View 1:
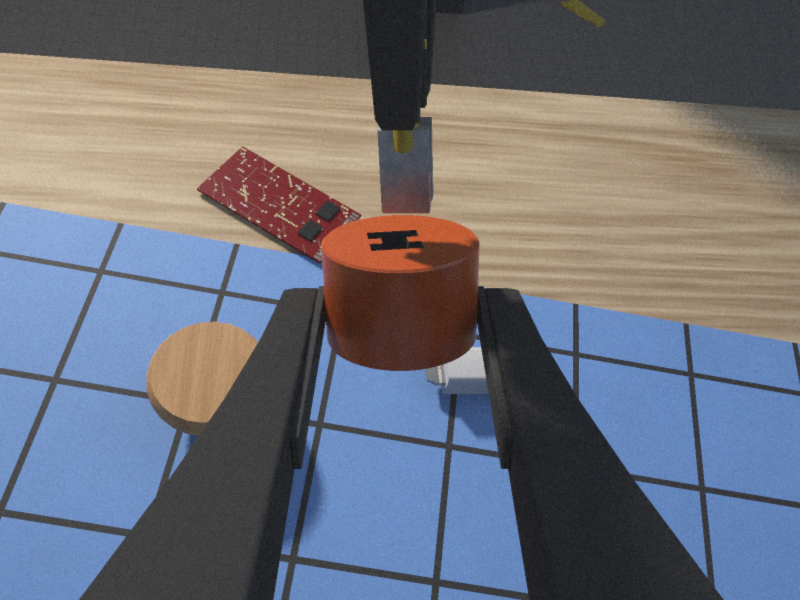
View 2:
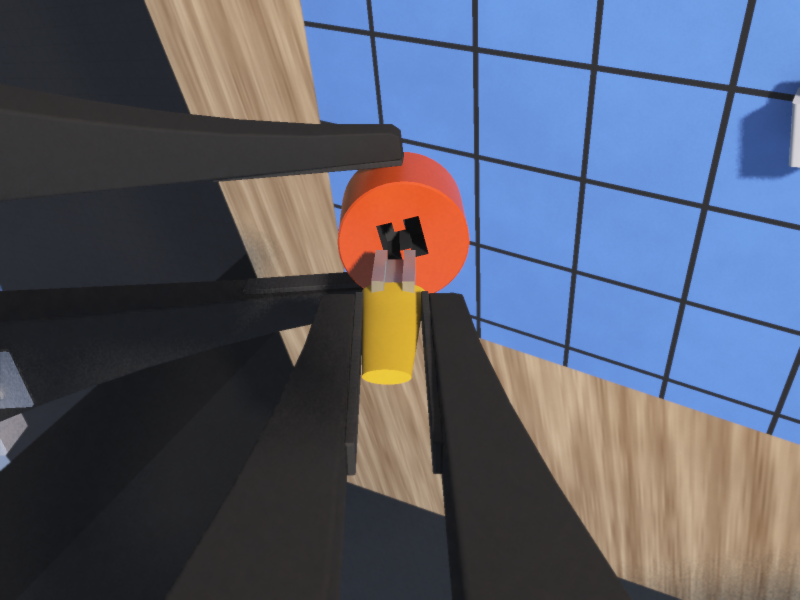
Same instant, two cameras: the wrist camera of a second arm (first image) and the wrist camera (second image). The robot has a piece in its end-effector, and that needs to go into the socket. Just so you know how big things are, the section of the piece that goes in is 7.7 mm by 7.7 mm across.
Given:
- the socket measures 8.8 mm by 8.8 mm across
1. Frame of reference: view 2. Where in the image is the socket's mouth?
[402, 240]

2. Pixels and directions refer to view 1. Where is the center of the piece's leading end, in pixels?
[408, 205]

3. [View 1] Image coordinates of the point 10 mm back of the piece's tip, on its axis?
[406, 145]

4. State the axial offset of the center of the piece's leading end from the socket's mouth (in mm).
6.7 mm

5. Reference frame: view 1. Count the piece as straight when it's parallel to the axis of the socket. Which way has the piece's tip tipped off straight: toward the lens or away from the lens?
Away from the lens, by 3°.

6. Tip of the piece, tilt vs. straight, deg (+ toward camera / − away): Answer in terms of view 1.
-3°

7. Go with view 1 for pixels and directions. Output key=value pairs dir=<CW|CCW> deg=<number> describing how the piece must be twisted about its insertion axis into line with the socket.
dir=CCW deg=14

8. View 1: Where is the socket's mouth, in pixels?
[394, 240]

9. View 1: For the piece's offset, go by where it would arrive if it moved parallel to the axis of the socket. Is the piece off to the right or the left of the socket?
It's off to the right.

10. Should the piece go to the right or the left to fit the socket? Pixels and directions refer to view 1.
It should go to the left.

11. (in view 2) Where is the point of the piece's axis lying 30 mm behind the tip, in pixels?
[388, 349]

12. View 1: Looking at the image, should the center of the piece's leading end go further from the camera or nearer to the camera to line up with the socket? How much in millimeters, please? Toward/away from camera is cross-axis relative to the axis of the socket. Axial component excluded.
Further, 1.8 mm

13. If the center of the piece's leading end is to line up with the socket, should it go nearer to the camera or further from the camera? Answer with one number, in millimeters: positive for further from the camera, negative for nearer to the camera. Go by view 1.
1.8

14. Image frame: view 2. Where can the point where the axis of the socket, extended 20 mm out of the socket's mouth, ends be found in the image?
[404, 288]

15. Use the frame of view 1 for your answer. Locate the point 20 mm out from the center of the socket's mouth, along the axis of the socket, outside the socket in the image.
[392, 122]

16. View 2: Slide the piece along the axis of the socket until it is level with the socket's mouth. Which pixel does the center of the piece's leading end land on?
[395, 251]

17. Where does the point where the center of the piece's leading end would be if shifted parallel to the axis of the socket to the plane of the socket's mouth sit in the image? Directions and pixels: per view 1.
[408, 243]

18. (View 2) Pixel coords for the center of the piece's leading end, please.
[395, 266]

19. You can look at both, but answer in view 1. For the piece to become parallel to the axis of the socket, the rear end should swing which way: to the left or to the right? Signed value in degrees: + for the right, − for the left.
1

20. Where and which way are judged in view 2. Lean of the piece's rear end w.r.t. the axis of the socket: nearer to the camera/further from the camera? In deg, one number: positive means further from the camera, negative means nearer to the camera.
-1
